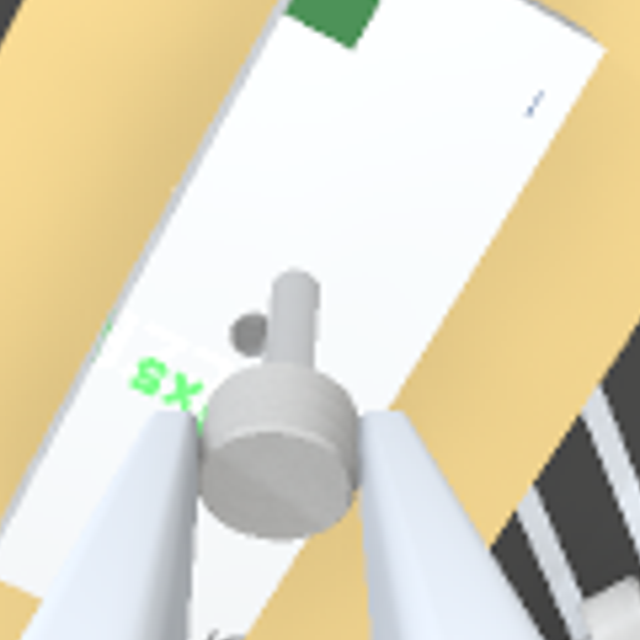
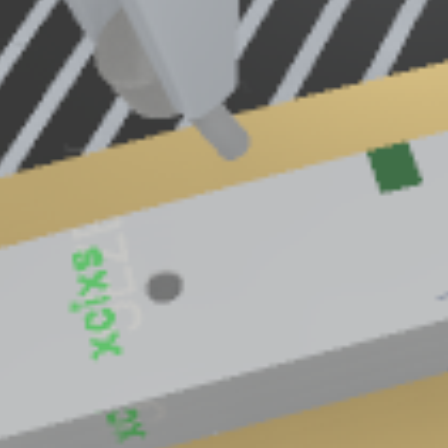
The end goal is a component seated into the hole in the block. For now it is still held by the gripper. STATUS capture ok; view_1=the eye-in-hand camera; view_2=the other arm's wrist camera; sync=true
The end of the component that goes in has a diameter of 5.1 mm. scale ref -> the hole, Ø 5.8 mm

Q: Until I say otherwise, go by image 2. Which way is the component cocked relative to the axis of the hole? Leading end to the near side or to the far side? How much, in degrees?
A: Far side, 4°

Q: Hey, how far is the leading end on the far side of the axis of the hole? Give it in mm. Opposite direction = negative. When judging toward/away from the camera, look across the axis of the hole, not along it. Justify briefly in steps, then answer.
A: Image 2: leading end at (235, 146), hole at (163, 286)
Image 1: leading end at (296, 286), hole at (254, 336)
Let g be the gap along the axis, d the offset away from image 2's camera, and s the offset to the right in image 2
s ≈ 16.0 mm
In image 2 it looks 16.2 mm out along the axis: 0.59 g + 0.81 d - 0.05 s = 16.2
In image 1 it looks -5.4 mm out along the axis: 0.37 g - 0.4 d - 0.84 s = -5.4
Solving: g = 24.9 mm, d = 2.9 mm
Answer: 2.9

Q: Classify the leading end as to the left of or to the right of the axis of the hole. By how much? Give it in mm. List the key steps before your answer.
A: Leading end at (235, 146), hole at (163, 286)
Gap along the axis ≈ 24.9 mm
Pushed straight in, it lands at (258, 244)
Its miss has a component of 102.0 px right
Scale that way ≈ 6.36 px/mm
Offset = 102.0 / 6.36 = 16.0 mm
Answer: Right, 16.0 mm

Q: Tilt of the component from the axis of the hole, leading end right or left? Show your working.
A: Leading end at (235, 146)
10 mm back along its center line: (206, 112)
If it were straight, that would be at (225, 101)
The difference has a component of 20.9 px left
At about 7.15 px/mm, that's 20.9 / 7.15 = 2.9 mm
Its rear end leans asin(2.9 / 10) = 17° that way, so its leading end points right
Answer: Right

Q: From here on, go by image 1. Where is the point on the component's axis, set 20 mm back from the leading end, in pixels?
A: (282, 413)

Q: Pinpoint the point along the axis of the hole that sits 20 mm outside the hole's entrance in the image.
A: (252, 403)

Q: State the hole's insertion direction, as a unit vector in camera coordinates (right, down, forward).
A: [-0.01, -0.34, 0.94]

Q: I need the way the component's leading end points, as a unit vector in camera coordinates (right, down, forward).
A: [0.07, -0.60, 0.80]

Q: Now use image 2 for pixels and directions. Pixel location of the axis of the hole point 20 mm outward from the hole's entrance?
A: (139, 210)

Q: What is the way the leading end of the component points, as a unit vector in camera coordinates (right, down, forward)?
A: [0.34, 0.37, 0.87]

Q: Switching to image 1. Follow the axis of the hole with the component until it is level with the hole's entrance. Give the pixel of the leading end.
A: (293, 216)

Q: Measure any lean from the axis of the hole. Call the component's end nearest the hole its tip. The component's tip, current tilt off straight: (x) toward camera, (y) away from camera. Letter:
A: x
